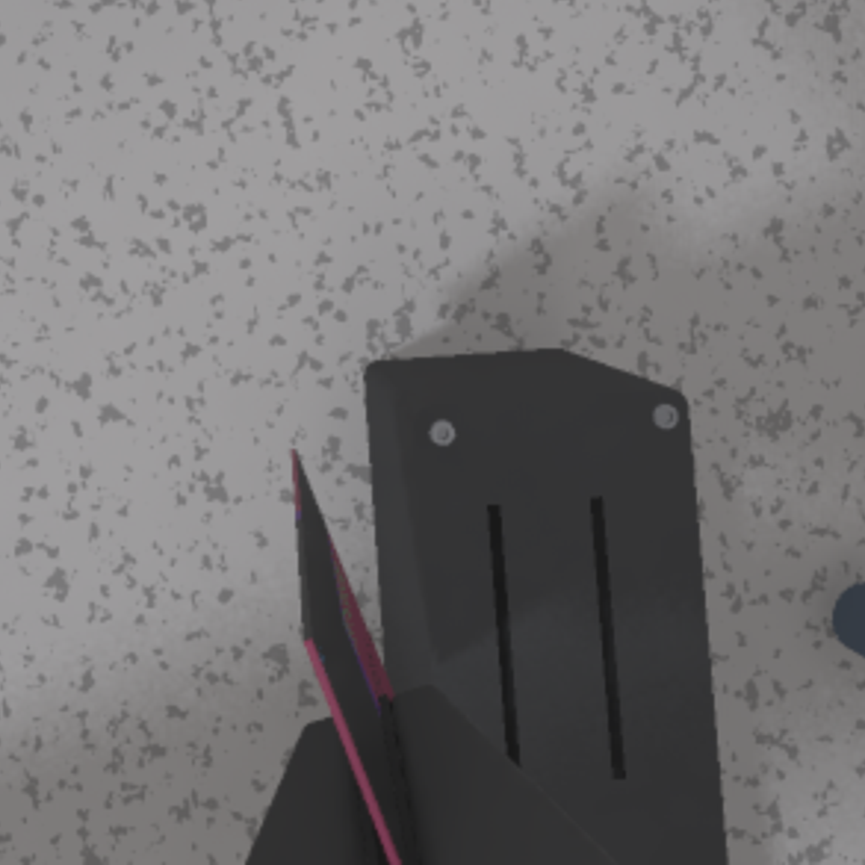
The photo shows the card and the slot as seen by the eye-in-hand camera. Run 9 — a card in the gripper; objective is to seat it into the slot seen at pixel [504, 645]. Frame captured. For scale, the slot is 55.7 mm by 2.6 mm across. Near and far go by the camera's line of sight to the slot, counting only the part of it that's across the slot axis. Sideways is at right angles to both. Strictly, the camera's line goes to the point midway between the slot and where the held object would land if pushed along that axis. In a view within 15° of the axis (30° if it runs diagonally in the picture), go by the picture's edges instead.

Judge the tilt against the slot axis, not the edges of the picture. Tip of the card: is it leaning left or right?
Right.

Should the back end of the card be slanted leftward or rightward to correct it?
It should be slanted rightward.

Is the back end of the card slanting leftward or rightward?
It slants leftward.

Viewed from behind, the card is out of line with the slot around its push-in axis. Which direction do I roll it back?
Clockwise

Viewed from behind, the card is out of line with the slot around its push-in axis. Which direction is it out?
Counterclockwise

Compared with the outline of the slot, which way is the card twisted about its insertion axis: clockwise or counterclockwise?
It's twisted counterclockwise.

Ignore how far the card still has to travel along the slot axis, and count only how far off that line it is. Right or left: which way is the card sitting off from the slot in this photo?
left

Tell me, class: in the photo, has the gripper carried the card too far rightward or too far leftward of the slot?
It has carried it too far leftward.

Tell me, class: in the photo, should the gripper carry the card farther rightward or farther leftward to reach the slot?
It should carry it farther rightward.

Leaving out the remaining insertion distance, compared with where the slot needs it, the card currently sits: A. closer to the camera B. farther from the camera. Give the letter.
A

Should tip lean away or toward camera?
toward

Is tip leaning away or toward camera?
away

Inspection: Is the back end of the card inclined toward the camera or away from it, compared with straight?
The back end is inclined 3.9° toward the camera.
